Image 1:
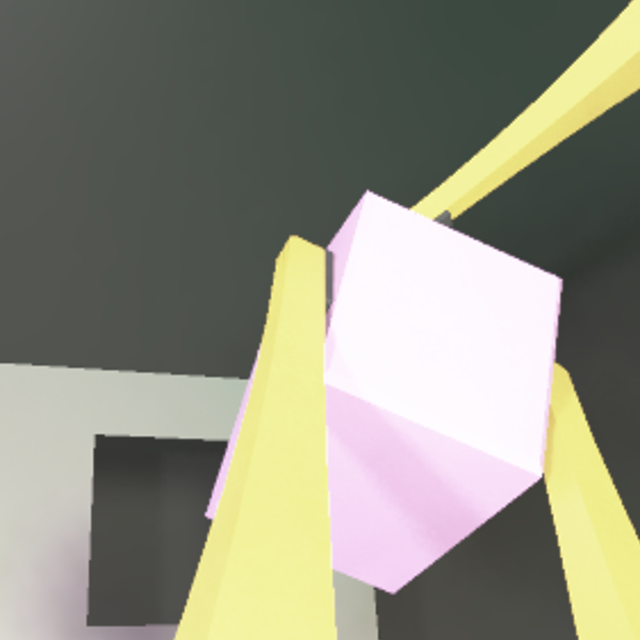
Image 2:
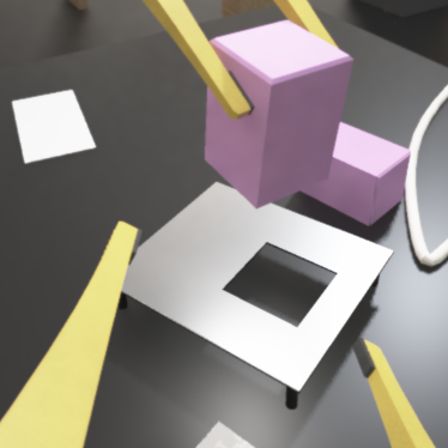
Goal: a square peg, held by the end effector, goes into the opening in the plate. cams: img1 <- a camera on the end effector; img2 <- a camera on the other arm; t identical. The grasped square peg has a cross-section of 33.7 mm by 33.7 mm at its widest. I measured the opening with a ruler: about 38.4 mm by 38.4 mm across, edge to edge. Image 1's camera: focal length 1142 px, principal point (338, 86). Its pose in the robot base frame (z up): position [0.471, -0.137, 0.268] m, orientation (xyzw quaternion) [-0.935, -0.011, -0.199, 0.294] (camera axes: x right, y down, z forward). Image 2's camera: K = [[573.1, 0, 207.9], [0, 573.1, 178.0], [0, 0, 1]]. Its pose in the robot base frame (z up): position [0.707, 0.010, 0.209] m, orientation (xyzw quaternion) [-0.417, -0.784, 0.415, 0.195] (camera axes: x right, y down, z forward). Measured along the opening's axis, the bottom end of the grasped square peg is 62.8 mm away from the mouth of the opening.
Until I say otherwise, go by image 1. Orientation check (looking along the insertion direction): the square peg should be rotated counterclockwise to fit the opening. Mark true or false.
True
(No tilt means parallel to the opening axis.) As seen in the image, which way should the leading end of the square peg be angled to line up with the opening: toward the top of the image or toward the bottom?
top
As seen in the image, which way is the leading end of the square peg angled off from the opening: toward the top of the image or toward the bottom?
bottom
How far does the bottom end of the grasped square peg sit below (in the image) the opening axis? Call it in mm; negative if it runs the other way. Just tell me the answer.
4.3
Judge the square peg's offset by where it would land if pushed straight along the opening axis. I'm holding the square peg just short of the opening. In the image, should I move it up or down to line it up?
up
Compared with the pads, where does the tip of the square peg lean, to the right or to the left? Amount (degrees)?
Right, 4°
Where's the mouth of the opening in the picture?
(180, 527)
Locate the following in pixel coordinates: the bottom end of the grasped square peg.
(321, 464)
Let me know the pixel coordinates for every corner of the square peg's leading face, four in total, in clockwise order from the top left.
(263, 354), (417, 420), (385, 586), (212, 514)
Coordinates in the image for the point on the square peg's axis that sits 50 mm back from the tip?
(447, 326)
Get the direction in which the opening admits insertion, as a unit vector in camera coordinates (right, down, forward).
[-0.38, 0.54, 0.75]
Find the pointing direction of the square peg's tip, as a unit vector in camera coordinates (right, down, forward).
[-0.37, 0.62, 0.69]
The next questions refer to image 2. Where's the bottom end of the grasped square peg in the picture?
(265, 171)
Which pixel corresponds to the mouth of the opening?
(280, 281)
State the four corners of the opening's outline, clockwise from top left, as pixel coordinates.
(266, 241), (338, 272), (297, 328), (221, 289)
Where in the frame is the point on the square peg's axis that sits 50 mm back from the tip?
(280, 51)
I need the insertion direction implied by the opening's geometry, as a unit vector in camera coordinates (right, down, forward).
[0.04, 0.81, 0.58]
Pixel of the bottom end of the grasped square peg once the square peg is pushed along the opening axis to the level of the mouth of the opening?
(262, 286)
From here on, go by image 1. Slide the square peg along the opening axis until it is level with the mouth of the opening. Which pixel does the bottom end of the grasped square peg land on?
(213, 552)
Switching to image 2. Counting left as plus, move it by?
-8.0 mm
